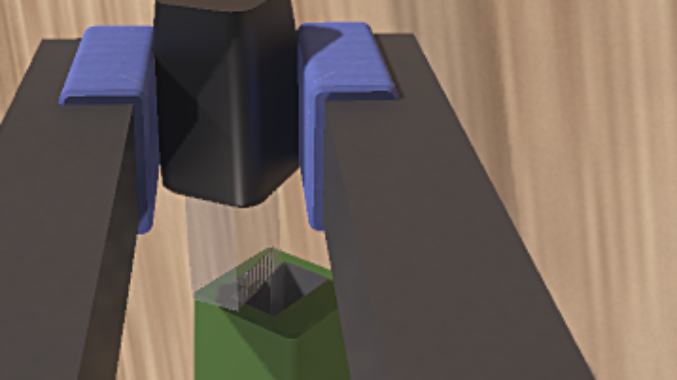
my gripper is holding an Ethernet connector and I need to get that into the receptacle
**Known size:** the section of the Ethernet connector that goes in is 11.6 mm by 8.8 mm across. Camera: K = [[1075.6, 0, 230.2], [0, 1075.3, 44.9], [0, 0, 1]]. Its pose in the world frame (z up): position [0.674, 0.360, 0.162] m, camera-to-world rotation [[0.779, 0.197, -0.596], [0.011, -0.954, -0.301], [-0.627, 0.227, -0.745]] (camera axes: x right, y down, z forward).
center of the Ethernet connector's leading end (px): (237, 282)
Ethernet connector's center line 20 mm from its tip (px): (230, 140)
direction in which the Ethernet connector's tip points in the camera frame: [0.05, 0.94, 0.34]
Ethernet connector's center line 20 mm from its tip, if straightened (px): (239, 137)
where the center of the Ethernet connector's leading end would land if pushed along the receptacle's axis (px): (237, 303)
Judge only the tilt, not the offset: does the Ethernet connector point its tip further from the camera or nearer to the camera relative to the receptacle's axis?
further
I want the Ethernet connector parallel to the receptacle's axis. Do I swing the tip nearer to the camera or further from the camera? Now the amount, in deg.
2 deg nearer
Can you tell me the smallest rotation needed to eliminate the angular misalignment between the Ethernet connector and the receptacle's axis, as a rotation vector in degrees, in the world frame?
[-4, 0, -1]
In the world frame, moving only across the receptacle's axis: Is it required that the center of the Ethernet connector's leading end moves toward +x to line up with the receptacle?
yes
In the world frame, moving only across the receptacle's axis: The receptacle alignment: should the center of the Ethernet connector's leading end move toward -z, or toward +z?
-z
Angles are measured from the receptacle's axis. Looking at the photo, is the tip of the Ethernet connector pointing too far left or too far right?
It's pointing too far right.
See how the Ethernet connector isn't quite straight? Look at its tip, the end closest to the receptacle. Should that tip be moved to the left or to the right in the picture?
Left
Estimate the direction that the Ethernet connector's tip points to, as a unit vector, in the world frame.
[0.02, -1.00, -0.07]
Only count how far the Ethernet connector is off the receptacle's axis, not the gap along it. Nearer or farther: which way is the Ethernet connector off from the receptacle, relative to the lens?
Nearer
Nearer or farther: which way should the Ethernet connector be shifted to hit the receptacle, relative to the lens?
Farther
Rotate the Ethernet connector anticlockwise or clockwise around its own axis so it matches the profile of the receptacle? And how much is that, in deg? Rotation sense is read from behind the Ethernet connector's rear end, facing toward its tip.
10 deg clockwise
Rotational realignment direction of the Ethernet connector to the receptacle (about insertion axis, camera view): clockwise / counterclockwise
clockwise
